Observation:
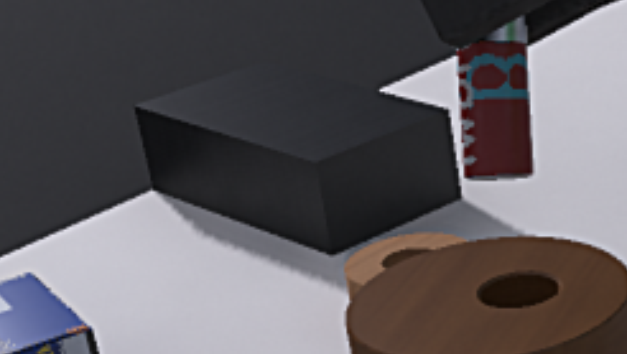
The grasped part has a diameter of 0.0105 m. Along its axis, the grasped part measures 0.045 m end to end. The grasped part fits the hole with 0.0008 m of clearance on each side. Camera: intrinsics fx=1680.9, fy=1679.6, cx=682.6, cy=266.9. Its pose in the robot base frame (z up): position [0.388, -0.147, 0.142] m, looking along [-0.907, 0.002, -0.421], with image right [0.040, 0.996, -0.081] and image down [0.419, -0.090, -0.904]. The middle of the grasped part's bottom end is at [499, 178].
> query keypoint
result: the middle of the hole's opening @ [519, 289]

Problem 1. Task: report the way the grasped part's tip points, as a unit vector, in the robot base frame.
[0.42, -0.03, -0.91]
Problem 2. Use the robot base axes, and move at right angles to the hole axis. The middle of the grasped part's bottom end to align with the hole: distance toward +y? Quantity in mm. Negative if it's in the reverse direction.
1
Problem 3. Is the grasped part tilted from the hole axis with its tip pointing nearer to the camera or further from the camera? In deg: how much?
25° nearer
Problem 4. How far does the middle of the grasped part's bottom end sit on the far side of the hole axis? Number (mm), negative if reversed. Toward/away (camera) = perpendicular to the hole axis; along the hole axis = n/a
3
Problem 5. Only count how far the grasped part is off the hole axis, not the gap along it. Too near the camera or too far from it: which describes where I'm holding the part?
Too far from it.
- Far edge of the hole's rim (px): [517, 272]
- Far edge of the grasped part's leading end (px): [498, 180]
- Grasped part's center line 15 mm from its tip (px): [493, 78]
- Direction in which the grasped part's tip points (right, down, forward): [0.06, 1.00, 0.00]
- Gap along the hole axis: 17 mm
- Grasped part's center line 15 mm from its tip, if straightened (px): [486, 83]
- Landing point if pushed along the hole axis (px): [513, 280]
